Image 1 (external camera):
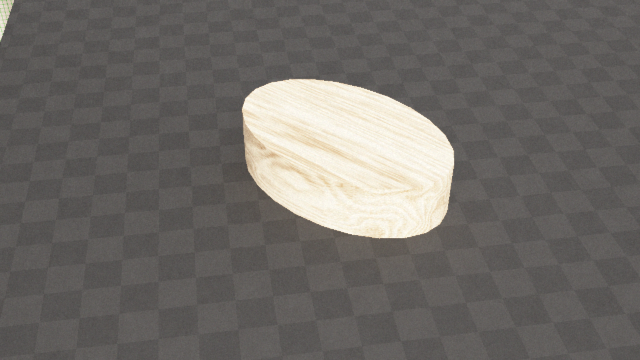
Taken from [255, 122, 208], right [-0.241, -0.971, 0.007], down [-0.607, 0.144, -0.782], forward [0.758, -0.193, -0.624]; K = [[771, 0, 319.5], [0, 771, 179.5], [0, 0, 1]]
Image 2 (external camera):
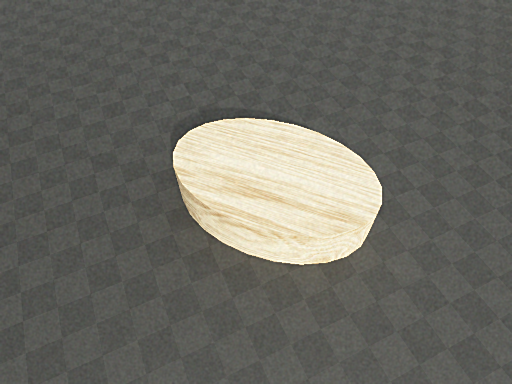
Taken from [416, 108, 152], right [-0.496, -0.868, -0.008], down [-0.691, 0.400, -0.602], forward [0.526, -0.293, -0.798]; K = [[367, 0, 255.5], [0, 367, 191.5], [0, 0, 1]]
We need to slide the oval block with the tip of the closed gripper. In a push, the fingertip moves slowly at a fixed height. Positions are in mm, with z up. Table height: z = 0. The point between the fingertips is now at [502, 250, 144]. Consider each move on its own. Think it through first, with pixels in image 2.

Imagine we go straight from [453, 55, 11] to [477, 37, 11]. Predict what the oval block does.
Center of mass: [272, 186]
Path: [327, 287] to [327, 224]
Looking along the push, its line passes 26 mm right of the center of mass.
Pushing on the right turns it counterclockwise.
Answer: It slides, and turns counterclockwise by about 15° (seen from above).

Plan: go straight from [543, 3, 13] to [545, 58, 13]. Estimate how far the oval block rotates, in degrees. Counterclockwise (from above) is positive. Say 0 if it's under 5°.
Center of mass: [272, 186]
Path: [307, 111] to [218, 144]
Looking along the push, its line passes 38 mm right of the center of mass.
Pushing on the right turns it counterclockwise.
Answer: 17

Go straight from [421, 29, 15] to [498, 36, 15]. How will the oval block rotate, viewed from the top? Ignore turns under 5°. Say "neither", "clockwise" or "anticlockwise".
Center of mass: [272, 186]
Path: [438, 322] to [303, 186]
Looking along the push, its line passes 11 mm right of the center of mass.
Pushing on the right turns it counterclockwise.
Answer: anticlockwise

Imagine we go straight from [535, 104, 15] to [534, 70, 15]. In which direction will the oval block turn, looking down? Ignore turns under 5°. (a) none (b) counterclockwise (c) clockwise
Center of mass: [272, 186]
Path: [140, 189] to [207, 163]
Looking along the push, its line passes 26 mm left of the center of mass.
Pushing on the left turns it clockwise.
Answer: c

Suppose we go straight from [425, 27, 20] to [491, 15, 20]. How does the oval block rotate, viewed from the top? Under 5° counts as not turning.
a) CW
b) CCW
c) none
Center of mass: [272, 186]
Path: [439, 306] to [350, 172]
Looking along the push, its line passes 35 mm right of the center of mass.
Pushing on the right turns it counterclockwise.
Answer: b
